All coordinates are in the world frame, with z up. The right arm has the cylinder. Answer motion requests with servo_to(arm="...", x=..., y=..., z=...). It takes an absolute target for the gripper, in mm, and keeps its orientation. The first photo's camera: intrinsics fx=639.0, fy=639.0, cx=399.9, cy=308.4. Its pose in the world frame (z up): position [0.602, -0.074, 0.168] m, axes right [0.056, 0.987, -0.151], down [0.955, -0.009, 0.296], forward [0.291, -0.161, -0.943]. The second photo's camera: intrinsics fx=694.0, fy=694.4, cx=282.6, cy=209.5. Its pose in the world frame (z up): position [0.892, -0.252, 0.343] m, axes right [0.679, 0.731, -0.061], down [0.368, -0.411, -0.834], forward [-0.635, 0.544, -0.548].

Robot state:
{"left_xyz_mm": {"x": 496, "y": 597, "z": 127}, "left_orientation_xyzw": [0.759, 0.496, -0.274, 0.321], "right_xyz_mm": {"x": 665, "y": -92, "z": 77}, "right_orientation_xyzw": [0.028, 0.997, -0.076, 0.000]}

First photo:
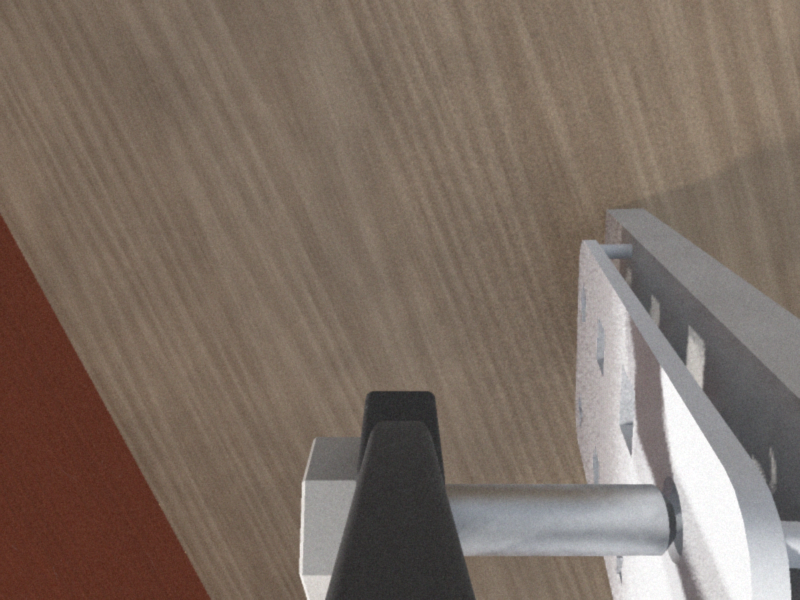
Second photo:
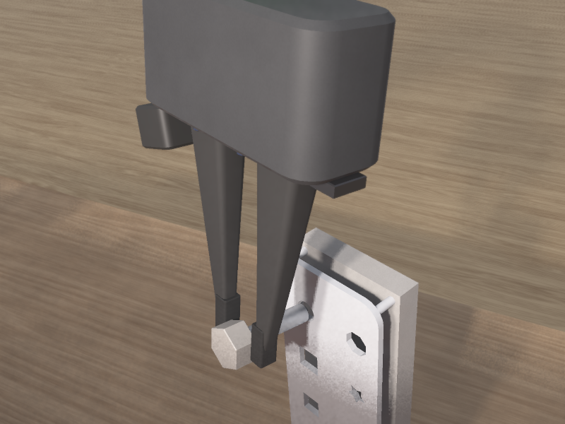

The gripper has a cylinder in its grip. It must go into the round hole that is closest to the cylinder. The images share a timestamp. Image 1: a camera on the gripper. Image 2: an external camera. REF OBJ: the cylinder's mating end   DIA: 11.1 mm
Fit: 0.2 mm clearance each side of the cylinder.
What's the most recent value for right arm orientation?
[0.028, 0.997, -0.076, 0.000]
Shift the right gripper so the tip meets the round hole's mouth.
servo_to(arm="right", x=665, y=-91, z=77)
